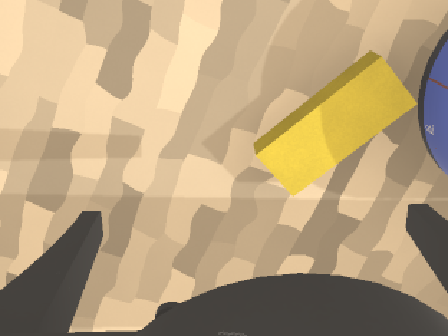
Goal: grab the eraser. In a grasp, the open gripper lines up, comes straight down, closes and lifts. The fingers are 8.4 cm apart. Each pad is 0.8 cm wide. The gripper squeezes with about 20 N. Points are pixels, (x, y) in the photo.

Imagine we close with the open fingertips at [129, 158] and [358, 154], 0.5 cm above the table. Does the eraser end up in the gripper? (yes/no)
no
